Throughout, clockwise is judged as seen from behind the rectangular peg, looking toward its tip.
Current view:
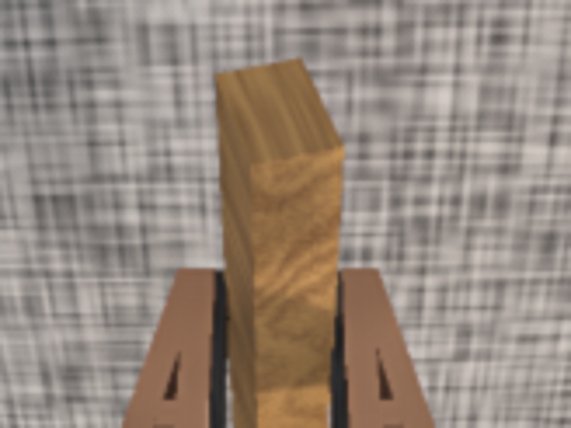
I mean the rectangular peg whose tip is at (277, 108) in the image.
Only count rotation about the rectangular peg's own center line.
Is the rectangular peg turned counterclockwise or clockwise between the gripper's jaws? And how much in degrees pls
clockwise, 16.5°
